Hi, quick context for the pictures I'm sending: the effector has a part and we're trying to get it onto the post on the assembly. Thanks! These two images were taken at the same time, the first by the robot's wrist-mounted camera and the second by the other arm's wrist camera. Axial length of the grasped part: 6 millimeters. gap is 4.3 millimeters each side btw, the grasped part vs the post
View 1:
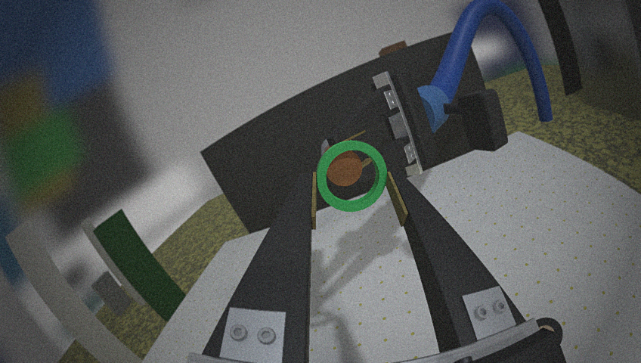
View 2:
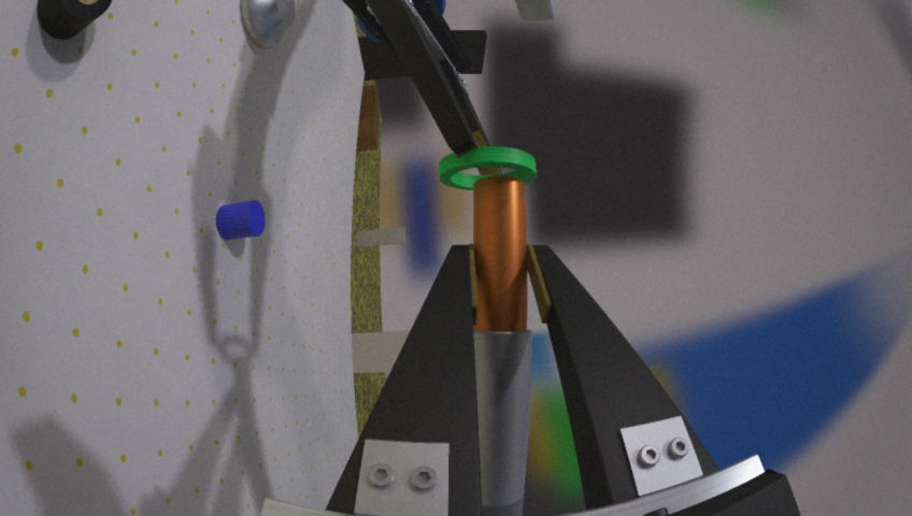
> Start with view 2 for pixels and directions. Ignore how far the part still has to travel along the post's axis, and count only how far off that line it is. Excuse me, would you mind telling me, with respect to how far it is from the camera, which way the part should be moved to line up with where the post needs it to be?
Farther from the camera
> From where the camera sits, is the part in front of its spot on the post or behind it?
in front
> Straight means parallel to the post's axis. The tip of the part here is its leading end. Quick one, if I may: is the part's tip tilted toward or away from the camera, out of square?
Away
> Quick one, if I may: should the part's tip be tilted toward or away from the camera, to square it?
Toward
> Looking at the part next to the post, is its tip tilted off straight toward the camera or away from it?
Its tip is tilted off away from the camera.
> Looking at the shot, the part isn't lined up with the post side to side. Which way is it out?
Left
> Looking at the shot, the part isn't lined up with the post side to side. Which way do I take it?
Right
